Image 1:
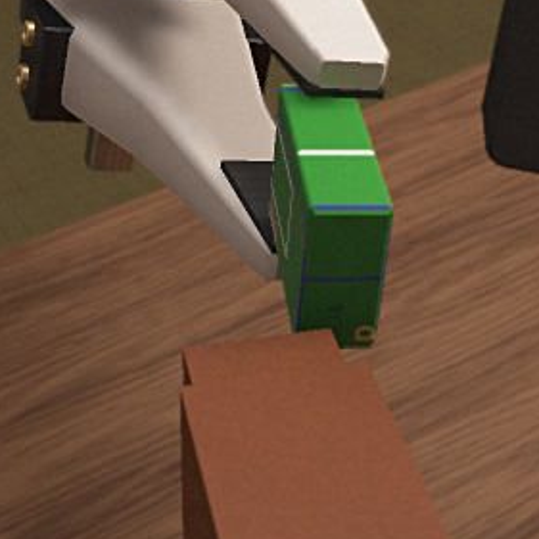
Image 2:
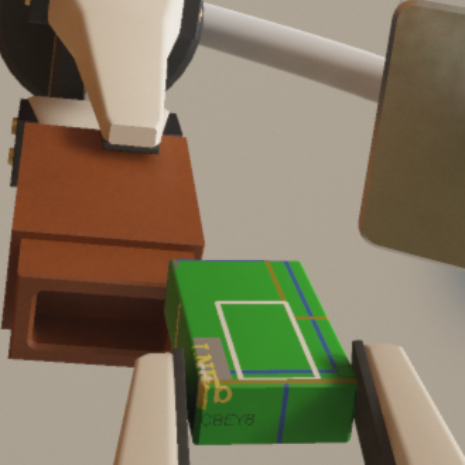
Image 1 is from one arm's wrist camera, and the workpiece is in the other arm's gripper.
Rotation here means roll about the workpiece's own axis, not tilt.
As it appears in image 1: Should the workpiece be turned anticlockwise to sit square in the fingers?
no
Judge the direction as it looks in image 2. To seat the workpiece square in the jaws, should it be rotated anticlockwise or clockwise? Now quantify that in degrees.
anticlockwise, 7.8°
